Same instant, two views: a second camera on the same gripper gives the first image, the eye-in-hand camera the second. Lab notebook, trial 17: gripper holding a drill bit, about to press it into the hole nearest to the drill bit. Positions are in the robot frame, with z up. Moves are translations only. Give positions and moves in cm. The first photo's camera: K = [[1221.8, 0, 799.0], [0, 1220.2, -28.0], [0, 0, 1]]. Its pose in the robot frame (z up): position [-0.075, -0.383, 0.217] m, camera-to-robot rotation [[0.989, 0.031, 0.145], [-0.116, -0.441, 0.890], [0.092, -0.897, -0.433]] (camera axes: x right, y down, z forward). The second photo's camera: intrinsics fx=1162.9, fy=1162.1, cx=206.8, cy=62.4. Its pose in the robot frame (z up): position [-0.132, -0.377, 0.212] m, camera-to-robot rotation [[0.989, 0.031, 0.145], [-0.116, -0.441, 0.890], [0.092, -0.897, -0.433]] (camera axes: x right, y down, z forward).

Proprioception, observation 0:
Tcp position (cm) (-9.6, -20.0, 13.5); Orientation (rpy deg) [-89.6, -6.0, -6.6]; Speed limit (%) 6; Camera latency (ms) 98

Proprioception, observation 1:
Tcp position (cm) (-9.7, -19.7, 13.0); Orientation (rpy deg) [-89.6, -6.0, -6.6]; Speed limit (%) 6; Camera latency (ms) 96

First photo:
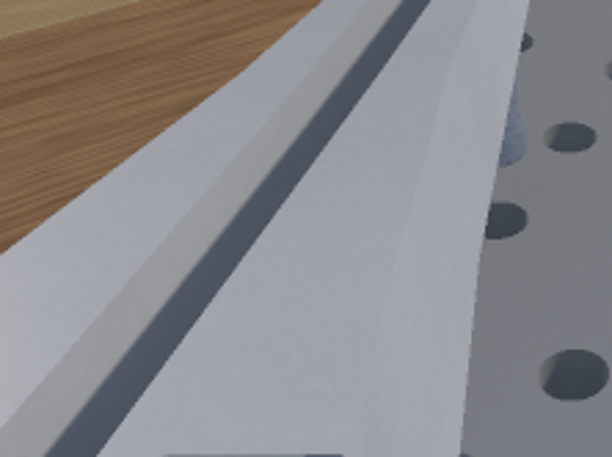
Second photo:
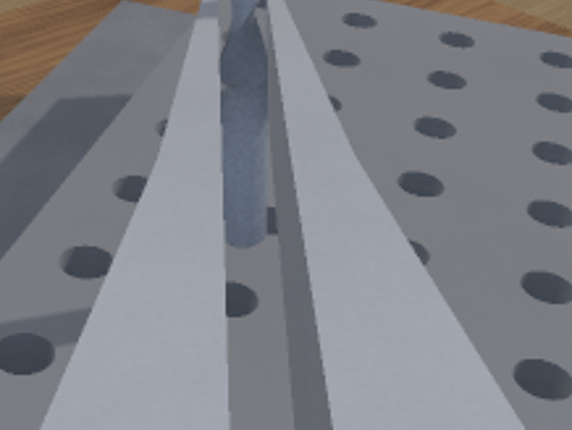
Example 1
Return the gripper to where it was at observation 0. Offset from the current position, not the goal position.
(0.1, -0.3, 0.5)
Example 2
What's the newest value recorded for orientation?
[-89.6, -6.0, -6.6]
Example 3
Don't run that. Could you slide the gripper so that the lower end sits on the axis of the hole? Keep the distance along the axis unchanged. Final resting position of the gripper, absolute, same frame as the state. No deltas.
(-9.8, -19.8, 13.0)
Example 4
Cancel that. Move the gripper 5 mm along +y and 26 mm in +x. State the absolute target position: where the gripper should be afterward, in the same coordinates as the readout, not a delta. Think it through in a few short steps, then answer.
Now at (-9.7, -19.7, 13.0)
Move by (2.6, 0.5, 0.0)
x: -9.7 + 2.6 = -7.1
y: -19.7 + 0.5 = -19.2
z: 13.0 + 0.0 = 13.0
Answer: (-7.1, -19.2, 13.0)
